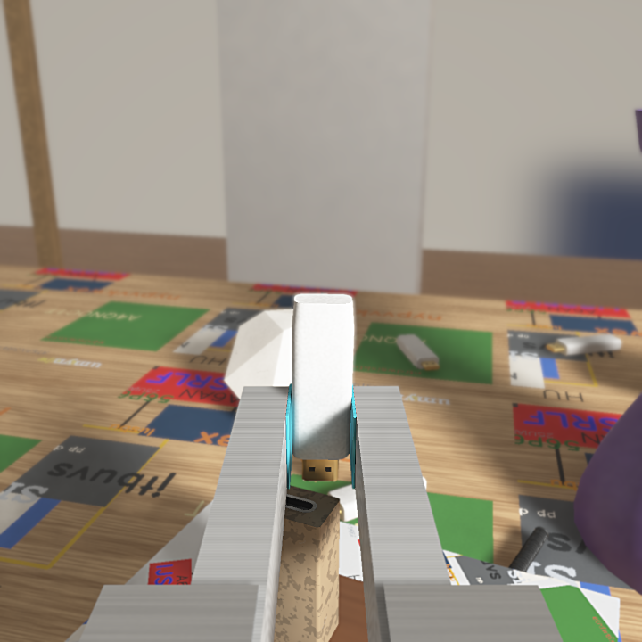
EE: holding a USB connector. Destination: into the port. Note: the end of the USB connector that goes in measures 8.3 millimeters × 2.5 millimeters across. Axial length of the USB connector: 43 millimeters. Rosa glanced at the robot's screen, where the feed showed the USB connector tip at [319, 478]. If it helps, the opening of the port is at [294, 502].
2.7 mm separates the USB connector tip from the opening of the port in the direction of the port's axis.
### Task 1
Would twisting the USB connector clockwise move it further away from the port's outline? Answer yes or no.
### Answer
No

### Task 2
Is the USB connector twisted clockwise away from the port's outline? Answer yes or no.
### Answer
No

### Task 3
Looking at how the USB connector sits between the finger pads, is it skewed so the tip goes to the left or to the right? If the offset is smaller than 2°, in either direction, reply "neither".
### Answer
neither

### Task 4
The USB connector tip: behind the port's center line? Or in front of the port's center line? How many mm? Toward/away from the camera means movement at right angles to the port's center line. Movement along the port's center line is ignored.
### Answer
behind, 5 mm

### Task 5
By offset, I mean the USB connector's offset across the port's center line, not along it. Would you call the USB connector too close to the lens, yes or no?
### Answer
No
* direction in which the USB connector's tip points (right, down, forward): [-0.02, 0.94, 0.35]
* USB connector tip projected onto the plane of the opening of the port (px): [319, 489]
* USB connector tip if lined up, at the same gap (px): [294, 492]
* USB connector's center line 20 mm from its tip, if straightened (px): [320, 398]
